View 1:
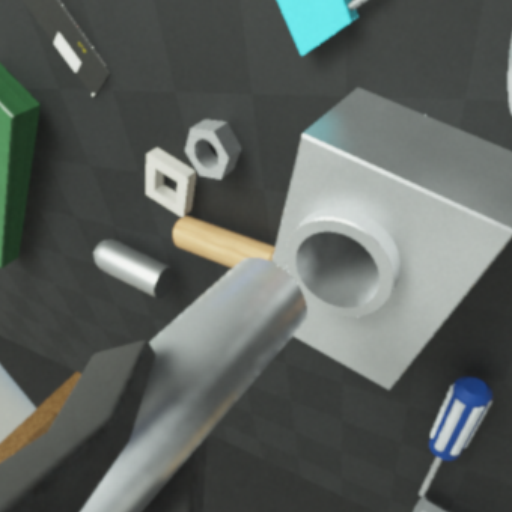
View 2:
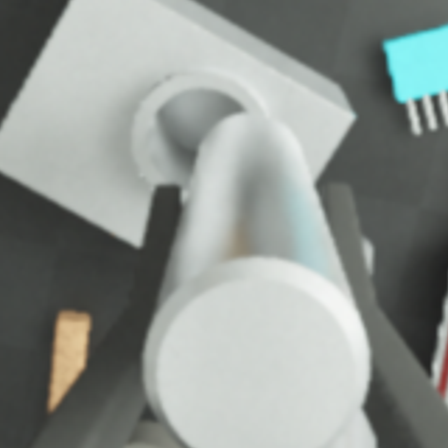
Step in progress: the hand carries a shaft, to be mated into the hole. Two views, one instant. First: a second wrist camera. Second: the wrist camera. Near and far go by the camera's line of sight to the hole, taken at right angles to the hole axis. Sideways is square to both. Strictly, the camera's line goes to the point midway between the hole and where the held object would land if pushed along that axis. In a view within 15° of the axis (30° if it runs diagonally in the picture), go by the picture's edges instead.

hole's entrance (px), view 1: (335, 271)
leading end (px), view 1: (272, 292)
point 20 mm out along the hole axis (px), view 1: (307, 310)
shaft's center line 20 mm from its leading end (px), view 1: (225, 340)
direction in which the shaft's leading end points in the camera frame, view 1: [0.58, -0.63, 0.51]
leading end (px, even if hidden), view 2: (249, 164)
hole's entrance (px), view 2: (202, 141)
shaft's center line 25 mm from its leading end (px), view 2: (250, 193)
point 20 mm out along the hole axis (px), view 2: (196, 165)
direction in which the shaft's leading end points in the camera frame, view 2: [-0.01, -0.09, 1.00]
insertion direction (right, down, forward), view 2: [0.00, -0.17, 0.99]
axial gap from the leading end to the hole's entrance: 28.4 mm
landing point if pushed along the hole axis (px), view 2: (250, 130)
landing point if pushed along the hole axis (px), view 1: (319, 236)
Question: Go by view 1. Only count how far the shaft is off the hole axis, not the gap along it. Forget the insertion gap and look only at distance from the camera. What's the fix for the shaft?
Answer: Move it away from the camera.
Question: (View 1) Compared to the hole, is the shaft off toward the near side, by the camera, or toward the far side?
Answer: Toward the near side, 6.7 mm.
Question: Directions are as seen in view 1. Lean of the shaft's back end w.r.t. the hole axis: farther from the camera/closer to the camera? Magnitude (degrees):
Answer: 3° farther
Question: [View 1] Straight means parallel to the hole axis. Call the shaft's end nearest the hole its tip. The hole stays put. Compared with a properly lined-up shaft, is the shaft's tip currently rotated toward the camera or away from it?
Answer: The tip is rotated 3° toward the camera.
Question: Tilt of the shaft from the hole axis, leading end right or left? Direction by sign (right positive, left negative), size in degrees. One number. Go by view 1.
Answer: 4
